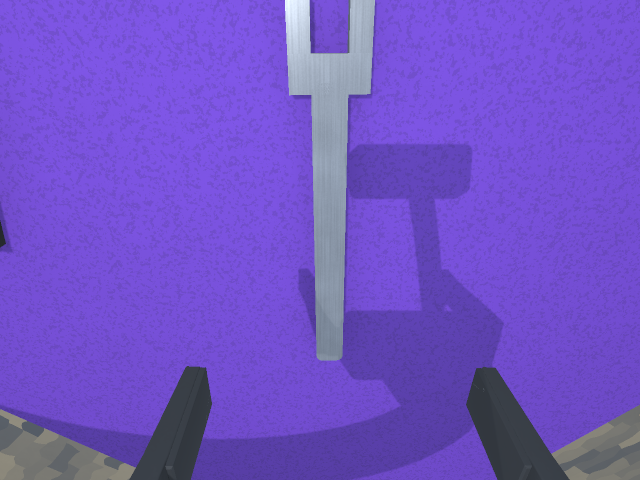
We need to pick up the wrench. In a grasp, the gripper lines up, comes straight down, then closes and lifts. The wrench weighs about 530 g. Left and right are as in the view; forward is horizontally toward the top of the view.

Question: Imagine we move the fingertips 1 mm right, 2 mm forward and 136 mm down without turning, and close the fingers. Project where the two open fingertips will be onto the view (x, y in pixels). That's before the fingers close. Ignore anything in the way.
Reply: (262, 214) and (396, 215)

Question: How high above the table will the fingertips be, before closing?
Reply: 7 mm

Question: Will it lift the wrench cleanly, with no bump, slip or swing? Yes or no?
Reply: Yes

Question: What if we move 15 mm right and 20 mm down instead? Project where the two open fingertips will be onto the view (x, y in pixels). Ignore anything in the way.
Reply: (262, 342) and (490, 343)

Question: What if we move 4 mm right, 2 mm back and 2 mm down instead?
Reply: (222, 385) and (478, 385)

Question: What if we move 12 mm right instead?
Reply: (244, 385) and (504, 385)

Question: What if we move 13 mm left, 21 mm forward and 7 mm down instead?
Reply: (164, 322) and (434, 323)
